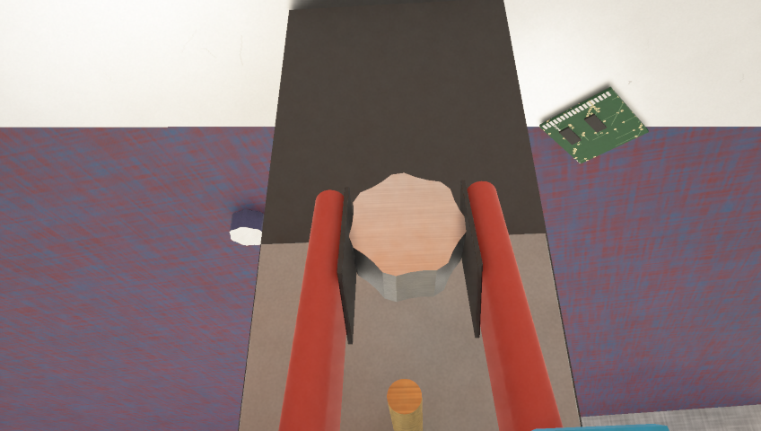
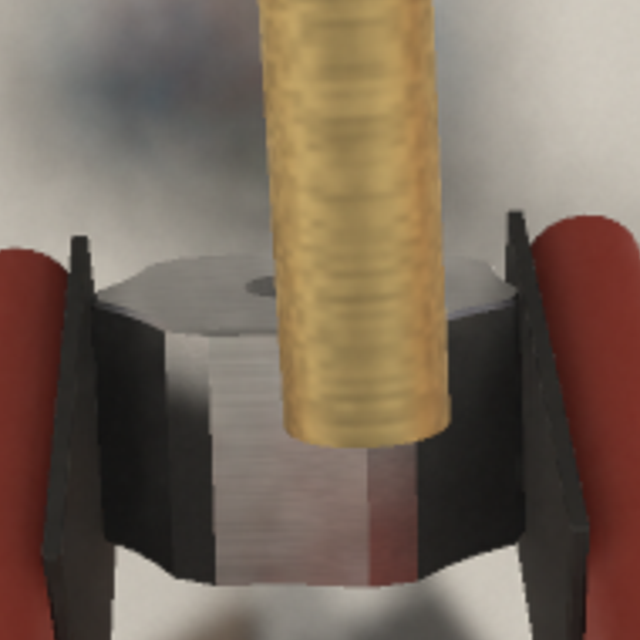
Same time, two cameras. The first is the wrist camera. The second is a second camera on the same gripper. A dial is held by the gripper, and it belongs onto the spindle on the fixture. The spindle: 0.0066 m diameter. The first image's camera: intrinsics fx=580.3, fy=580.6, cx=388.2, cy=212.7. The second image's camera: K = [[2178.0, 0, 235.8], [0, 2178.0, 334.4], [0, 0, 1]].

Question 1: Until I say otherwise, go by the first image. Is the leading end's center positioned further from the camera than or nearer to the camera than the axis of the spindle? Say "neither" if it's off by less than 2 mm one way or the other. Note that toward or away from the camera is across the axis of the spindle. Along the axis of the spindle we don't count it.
further

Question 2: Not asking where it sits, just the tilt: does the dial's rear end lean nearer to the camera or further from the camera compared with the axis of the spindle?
nearer

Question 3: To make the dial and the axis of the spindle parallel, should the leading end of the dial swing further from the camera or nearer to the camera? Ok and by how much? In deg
nearer, 2.2 deg

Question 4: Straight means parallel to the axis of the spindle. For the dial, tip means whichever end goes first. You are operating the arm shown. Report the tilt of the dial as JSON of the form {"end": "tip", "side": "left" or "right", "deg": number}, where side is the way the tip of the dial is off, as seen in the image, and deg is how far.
{"end": "tip", "side": "left", "deg": 1.7}
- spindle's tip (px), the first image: (404, 396)
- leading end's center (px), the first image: (406, 252)
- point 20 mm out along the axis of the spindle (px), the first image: (400, 362)
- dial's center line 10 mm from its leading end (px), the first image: (406, 229)
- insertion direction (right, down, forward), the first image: [0.06, 0.54, 0.84]
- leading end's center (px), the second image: (307, 285)
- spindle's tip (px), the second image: (366, 422)
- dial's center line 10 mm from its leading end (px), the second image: (312, 465)
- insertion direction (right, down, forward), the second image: [-0.06, -0.96, -0.26]
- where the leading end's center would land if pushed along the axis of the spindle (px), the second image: (306, 257)
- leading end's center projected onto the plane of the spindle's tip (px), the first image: (406, 255)

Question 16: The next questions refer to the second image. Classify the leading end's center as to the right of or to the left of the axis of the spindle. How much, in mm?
left, 2 mm

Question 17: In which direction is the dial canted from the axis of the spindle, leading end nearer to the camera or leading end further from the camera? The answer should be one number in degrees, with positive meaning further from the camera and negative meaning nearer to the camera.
+2.2
